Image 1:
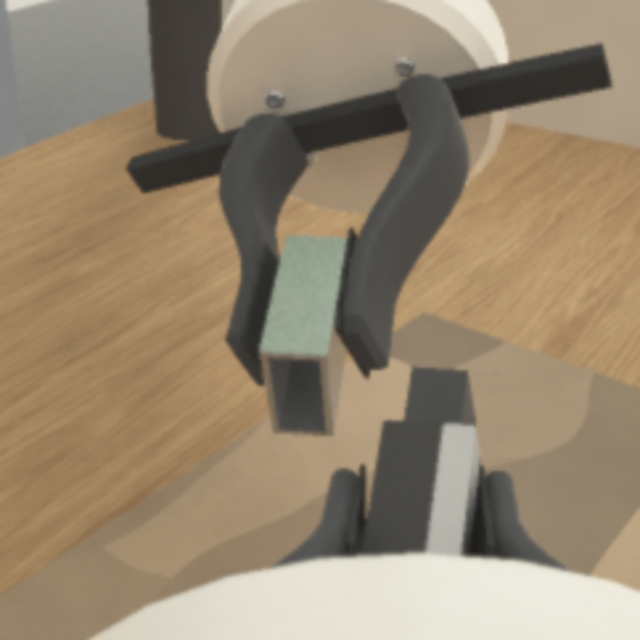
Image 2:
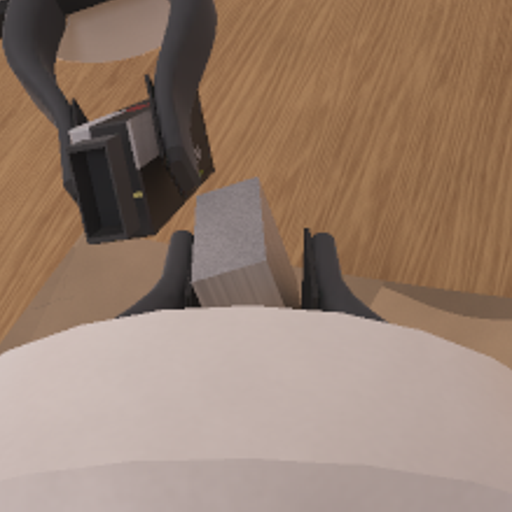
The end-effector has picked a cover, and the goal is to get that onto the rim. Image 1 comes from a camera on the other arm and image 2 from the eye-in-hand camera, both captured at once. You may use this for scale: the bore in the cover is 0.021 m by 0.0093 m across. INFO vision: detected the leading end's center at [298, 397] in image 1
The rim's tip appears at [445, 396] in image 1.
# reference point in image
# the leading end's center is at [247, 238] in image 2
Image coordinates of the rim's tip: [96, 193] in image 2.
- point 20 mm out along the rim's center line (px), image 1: [459, 292]
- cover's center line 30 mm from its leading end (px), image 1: [318, 284]
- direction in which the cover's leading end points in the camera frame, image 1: [-0.06, 0.70, -0.72]
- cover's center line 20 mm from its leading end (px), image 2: [251, 293]
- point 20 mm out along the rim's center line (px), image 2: [62, 216]
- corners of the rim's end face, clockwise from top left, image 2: [65, 147], [105, 140], [127, 238], [87, 244]
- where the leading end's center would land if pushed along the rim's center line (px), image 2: [250, 233]
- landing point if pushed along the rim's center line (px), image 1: [294, 414]
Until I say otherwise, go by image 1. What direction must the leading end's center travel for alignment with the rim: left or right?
right
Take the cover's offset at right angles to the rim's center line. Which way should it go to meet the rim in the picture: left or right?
Right
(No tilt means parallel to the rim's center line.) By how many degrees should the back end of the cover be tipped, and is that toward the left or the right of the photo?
3°, toward the right.
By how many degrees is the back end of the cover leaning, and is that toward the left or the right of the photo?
3°, toward the left.
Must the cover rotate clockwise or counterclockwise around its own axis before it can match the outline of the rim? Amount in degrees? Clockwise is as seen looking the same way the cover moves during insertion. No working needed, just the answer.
clockwise, 7 degrees
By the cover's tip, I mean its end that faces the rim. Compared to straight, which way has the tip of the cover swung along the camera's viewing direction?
Toward the camera
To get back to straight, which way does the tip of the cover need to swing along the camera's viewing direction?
Away from the camera
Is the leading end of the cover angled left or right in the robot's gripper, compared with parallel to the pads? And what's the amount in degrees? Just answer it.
right, 2 degrees
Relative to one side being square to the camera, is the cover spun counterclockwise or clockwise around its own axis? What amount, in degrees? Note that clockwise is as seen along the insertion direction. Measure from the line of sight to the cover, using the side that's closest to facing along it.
clockwise, 11 degrees
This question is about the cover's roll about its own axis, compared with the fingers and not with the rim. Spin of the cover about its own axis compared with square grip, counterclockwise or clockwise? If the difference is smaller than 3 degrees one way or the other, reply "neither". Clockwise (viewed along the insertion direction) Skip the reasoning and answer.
counterclockwise
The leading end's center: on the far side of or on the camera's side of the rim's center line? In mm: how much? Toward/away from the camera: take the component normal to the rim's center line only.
far side, 19.5 mm
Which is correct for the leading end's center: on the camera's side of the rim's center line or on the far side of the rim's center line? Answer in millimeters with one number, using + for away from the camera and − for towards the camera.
19.5
